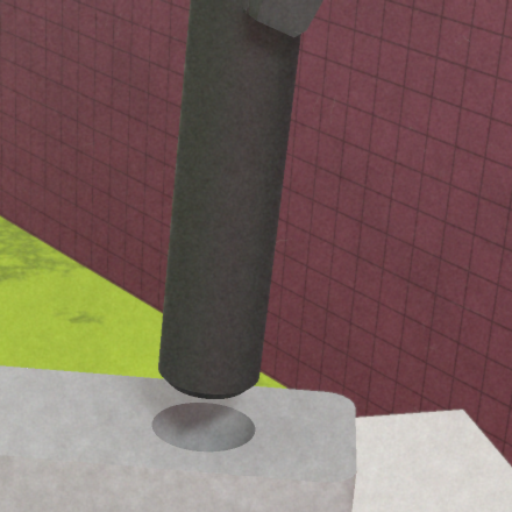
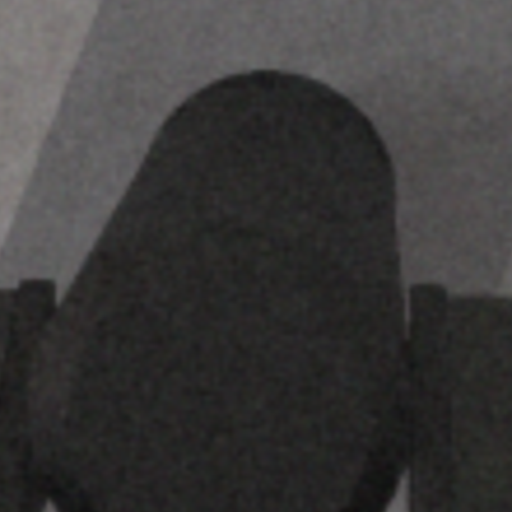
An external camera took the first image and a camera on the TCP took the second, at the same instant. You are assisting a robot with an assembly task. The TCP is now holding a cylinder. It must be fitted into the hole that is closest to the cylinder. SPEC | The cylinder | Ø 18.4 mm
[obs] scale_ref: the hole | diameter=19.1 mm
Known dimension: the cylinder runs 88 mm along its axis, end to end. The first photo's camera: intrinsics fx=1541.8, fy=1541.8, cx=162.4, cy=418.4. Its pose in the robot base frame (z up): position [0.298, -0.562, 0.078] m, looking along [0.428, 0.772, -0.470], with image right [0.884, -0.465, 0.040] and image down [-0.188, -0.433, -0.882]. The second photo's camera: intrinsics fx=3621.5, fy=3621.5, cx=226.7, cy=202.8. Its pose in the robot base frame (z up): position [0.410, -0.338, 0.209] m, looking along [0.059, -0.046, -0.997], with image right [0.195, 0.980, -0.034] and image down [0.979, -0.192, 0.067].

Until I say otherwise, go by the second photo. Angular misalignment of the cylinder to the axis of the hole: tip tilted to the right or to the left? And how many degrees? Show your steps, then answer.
Tip at [263, 212]
50 mm back along its center line: [242, 309]
If it were straight, that would be at [242, 273]
The difference has a component of 0.3 px to the left
At about 17.51 px/mm, that's 0.3 / 17.51 = 0.0 mm
Its rear end leans asin(0.0 / 50) = 0° that way
Answer: 0°

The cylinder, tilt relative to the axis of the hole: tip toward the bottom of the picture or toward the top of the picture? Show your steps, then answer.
Tip at [263, 212]
50 mm back along its center line: [242, 309]
If it were straight, that would be at [242, 273]
The difference has a component of 36.2 px toward the bottom of the picture
At about 17.45 px/mm, that's 36.2 / 17.45 = 2.1 mm
Its rear end leans asin(2.1 / 50) = 2° that way, so its tip points toward the top of the picture
Answer: Up

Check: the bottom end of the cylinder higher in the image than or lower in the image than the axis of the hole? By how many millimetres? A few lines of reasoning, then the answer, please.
Tip at [263, 212], hole at [267, 200]
Gap along the axis ≈ 9.3 mm
Pushed straight in, it lands at [266, 203]
Its miss has a component of 3.6 px toward the bottom of the picture
Scale that way ≈ 13.6 px/mm
Offset = 3.6 / 13.6 = 0.3 mm
Answer: Lower, 0.3 mm
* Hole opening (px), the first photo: [203, 426]
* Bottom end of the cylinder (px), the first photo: [207, 381]
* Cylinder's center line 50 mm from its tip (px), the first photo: [235, 111]
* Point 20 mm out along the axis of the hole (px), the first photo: [209, 327]
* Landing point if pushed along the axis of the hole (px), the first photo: [205, 426]

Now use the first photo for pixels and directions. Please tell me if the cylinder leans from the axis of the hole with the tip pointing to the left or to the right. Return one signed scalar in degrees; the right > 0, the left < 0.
-2

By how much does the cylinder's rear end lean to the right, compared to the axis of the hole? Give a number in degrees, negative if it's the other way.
2
